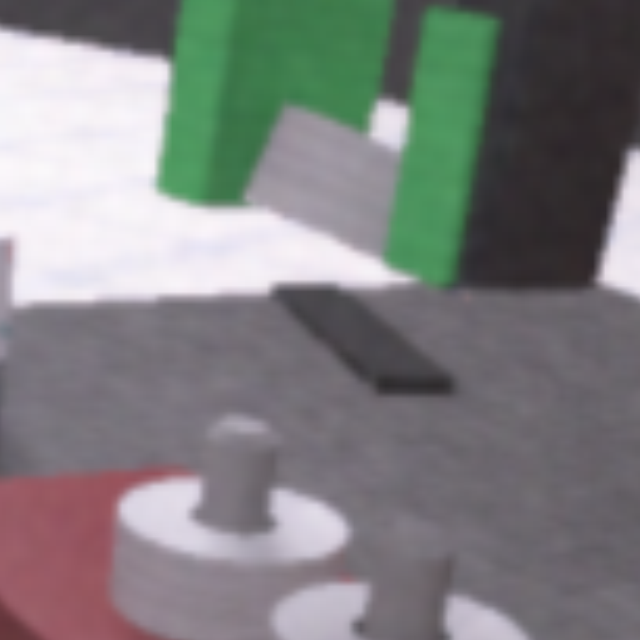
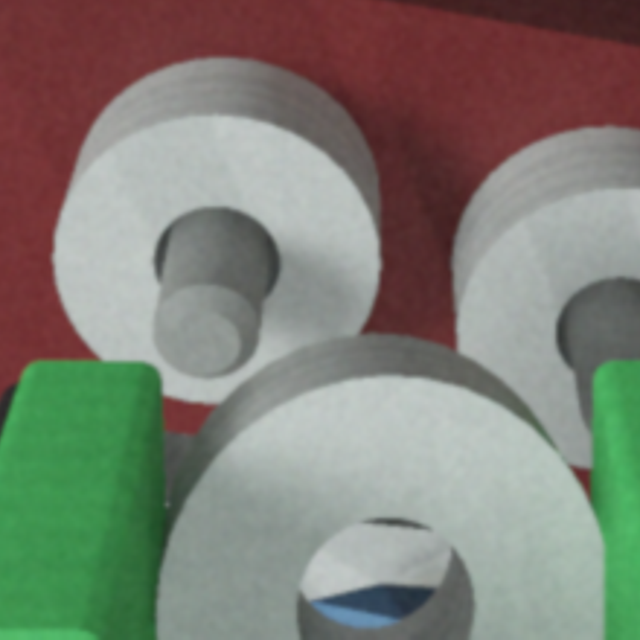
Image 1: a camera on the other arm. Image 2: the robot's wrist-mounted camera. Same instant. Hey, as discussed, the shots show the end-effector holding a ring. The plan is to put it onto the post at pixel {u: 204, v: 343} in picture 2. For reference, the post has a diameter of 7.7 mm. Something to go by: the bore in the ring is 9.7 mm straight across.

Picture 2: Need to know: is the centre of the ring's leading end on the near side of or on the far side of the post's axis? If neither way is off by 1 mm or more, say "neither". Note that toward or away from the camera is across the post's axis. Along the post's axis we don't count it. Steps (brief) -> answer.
Picture 2: leading end at (370, 543), post at (204, 343)
Picture 1: leading end at (355, 250), post at (245, 425)
Let g be the gap along the axis, d the offset away from picture 2's camera, and s the offset to the right in picture 2
s ≈ 11.7 mm
In picture 2 it looks 9.9 mm out along the axis: 0.55 g + 0.83 d - 0.06 s = 9.9
In picture 1 it looks 18.4 mm out along the axis: 0.96 g - 0.19 d - 0.23 s = 18.4
Solving: g = 21.7 mm, d = -1.6 mm
So: near side
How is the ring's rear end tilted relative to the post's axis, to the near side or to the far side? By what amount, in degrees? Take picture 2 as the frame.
20 degrees to the near side
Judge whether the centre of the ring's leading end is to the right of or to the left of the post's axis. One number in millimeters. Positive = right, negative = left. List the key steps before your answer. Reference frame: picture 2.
Leading end at (370, 543), post at (204, 343)
Gap along the axis ≈ 21.7 mm
Pushed straight on, it lands at (371, 334)
Its miss has a component of 165.8 px right
Scale that way ≈ 14.23 px/mm
Offset = 165.8 / 14.23 = 11.7 mm
So: 11.7
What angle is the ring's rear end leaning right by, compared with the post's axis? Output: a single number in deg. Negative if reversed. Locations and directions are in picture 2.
3
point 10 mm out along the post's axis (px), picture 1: (256, 334)
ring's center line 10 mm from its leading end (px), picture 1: (397, 158)
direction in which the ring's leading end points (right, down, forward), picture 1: [-0.41, 0.91, 0.00]
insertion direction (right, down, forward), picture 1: [-0.10, 0.98, 0.16]
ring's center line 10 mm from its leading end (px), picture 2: (385, 607)
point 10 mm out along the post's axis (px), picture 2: (191, 431)
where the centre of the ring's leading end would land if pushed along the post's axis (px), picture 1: (328, 458)
